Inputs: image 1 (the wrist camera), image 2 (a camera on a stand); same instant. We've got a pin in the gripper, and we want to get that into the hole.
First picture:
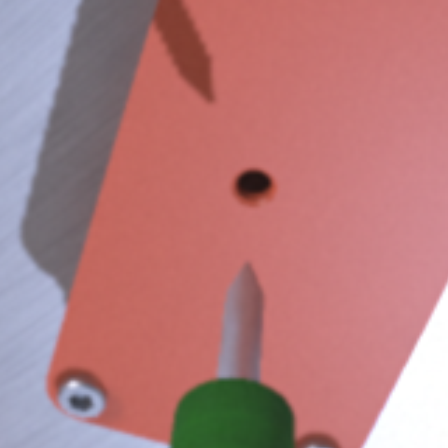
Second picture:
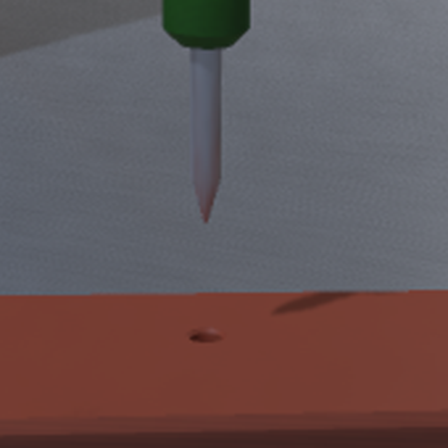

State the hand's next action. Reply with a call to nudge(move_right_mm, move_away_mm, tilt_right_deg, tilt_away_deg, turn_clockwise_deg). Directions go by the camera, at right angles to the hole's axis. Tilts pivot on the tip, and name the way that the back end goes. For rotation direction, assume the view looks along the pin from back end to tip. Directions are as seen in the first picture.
nudge(0.0, -0.1, 0, 0, 0)

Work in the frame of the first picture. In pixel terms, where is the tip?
[247, 263]

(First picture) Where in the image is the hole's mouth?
[253, 187]

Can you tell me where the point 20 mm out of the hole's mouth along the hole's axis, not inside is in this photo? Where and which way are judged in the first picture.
[245, 286]

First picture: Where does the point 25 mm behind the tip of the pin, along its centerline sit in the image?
[234, 421]

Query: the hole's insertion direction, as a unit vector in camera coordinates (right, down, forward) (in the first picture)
[0.06, -0.41, 0.91]

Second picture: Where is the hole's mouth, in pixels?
[206, 335]

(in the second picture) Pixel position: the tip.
[205, 222]

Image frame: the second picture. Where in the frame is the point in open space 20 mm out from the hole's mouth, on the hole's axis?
[206, 189]

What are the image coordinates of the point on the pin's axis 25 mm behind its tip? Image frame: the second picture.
[206, 29]

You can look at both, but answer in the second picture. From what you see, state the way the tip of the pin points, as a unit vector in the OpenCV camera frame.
[-0.03, 0.91, 0.42]

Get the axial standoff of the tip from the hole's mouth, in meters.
0.016 m

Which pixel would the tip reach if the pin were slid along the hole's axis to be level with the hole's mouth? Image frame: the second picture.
[205, 335]

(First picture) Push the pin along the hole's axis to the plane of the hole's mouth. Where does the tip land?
[253, 188]
